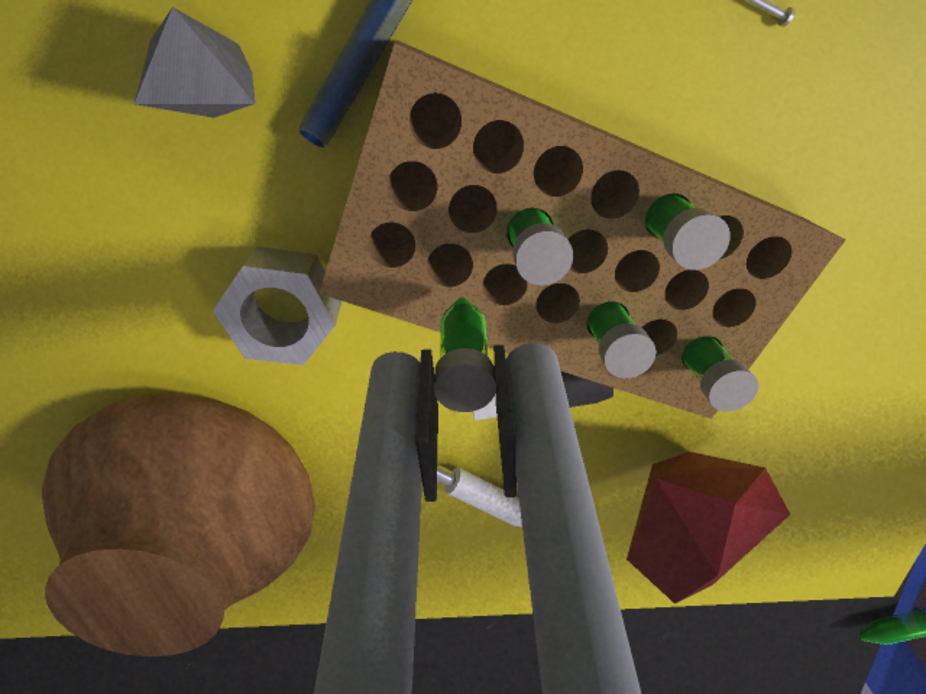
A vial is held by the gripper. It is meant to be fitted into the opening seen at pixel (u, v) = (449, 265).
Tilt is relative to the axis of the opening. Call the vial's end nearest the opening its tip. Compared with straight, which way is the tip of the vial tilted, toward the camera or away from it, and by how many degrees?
Toward the camera, 6°
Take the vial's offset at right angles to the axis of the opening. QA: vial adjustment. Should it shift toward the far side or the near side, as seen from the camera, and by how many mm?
Near side, 8 mm
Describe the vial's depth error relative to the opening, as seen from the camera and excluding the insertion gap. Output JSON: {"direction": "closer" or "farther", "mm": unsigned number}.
{"direction": "farther", "mm": 8}
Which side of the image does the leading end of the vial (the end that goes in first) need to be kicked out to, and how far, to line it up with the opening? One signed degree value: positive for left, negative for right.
3°
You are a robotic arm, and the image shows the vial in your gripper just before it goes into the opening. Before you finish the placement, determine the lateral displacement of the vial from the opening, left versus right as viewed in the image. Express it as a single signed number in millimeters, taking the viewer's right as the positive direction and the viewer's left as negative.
+2 mm
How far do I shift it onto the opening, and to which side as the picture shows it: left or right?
2 mm to the left
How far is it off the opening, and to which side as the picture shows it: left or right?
2 mm to the right
